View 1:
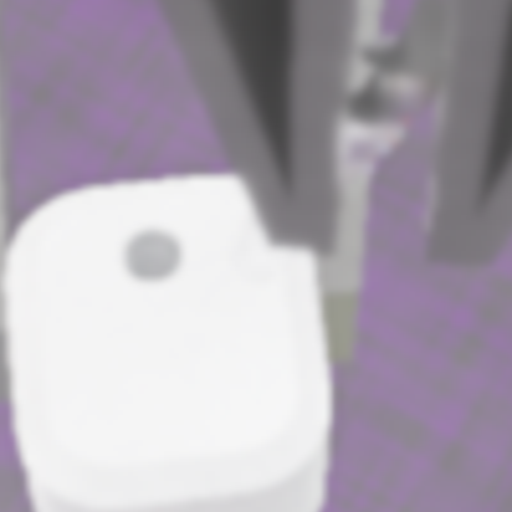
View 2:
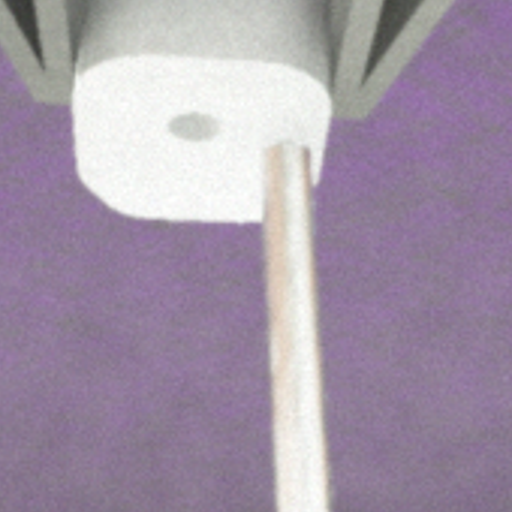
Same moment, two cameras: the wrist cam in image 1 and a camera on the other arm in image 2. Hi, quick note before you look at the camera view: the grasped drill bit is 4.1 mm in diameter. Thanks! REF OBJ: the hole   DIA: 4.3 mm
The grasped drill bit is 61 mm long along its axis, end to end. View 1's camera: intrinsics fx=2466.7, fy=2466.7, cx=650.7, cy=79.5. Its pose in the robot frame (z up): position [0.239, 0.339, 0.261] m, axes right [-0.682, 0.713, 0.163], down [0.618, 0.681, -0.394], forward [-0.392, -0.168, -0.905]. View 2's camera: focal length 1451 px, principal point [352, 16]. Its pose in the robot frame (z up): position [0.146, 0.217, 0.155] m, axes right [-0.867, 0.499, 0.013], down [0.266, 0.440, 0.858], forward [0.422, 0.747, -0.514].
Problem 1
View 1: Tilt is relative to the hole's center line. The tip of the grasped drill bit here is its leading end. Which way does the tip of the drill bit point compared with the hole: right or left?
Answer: Left

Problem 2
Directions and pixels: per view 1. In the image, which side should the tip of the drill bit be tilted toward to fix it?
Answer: Right

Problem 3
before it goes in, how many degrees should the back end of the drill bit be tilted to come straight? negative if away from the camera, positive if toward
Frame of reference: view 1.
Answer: -17°

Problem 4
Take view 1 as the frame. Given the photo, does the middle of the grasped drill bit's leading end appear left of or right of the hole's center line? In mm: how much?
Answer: right, 6.9 mm
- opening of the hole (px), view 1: [152, 255]
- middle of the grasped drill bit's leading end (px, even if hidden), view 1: [258, 253]
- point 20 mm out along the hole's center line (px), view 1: [138, 110]
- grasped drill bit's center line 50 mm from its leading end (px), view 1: [386, 86]
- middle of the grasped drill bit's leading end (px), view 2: [284, 145]
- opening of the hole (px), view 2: [195, 127]
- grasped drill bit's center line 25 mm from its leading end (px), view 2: [303, 487]
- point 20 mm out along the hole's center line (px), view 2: [180, 376]
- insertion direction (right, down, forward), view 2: [-0.01, -0.80, 0.60]
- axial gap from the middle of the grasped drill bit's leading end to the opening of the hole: 0.6 mm
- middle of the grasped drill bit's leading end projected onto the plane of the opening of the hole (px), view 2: [284, 138]
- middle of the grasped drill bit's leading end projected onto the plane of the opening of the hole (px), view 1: [258, 257]

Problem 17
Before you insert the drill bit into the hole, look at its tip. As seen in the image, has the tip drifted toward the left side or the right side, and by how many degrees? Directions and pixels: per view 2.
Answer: The left side, 5 degrees

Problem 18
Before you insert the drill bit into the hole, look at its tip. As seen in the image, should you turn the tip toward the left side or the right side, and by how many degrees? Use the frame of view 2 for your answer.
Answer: The right side, 5 degrees
